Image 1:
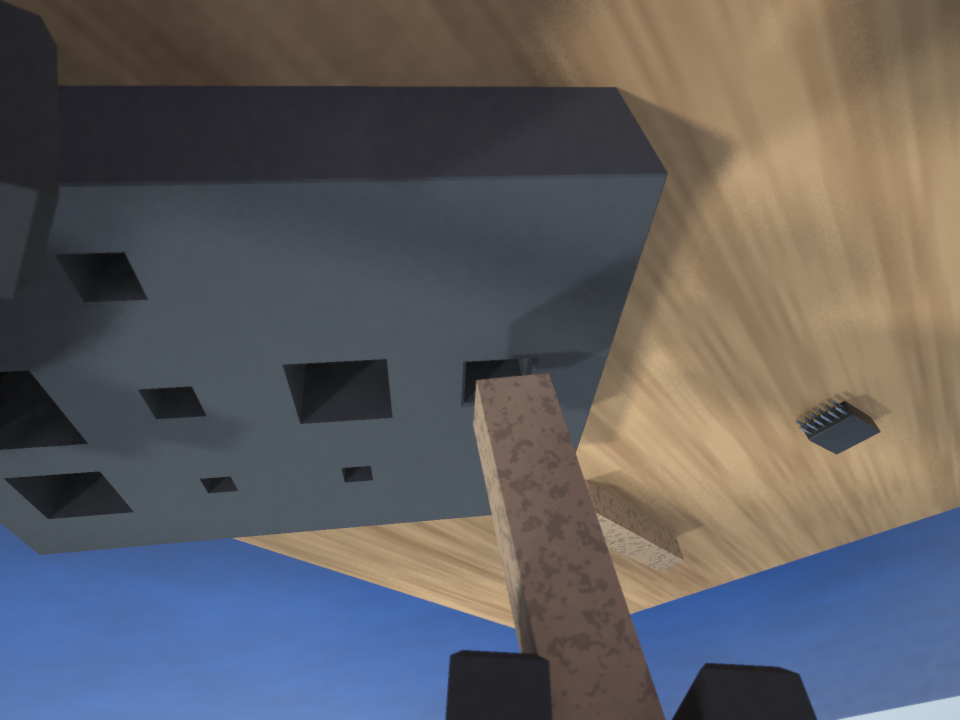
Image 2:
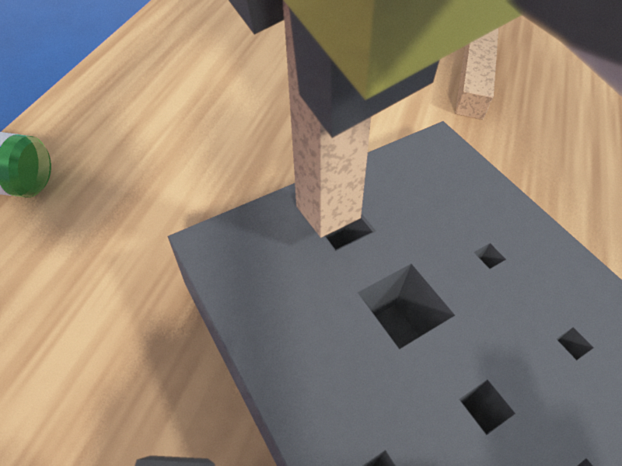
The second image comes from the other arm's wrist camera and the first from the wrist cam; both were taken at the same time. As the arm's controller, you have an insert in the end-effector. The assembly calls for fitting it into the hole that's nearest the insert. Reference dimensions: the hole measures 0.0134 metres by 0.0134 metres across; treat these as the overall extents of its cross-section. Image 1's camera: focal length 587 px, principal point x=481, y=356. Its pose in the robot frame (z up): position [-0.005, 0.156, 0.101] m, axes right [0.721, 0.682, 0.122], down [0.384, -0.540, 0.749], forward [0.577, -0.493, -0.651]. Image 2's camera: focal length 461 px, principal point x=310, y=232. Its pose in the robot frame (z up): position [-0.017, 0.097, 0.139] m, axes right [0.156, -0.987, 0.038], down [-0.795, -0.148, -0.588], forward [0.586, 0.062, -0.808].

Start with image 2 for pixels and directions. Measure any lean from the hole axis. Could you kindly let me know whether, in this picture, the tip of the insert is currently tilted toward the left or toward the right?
The tip is tilted toward the right.
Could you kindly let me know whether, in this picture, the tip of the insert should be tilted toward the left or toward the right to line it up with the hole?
The tip should be tilted toward the left.
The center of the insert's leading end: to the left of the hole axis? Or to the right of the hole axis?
left
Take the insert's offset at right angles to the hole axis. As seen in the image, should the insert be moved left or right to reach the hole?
Right
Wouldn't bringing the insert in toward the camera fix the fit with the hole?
No
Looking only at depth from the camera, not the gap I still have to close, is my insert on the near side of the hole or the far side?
It's on the near side.
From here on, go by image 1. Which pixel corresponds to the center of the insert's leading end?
x=509, y=398
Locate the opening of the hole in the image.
x=498, y=383
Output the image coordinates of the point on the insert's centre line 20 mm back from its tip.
x=534, y=492
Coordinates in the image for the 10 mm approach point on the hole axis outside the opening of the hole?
x=505, y=424
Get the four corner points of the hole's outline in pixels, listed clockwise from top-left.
x=466, y=363, x=535, y=360, x=527, y=401, x=464, y=405
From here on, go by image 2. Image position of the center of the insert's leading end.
x=328, y=213
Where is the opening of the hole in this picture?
x=342, y=223
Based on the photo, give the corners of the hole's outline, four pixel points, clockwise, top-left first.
x=311, y=217, x=348, y=200, x=373, y=230, x=335, y=248
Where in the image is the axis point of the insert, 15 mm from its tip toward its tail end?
x=328, y=175
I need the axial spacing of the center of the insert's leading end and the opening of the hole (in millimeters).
8 mm
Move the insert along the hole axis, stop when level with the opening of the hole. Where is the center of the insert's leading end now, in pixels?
x=326, y=229
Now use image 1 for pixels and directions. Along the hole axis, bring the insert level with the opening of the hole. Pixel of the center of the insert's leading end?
x=503, y=366
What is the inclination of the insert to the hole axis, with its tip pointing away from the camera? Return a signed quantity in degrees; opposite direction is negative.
1.4
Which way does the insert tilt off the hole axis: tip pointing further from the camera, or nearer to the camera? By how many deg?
further, 1.4°
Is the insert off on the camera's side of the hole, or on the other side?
the camera's side
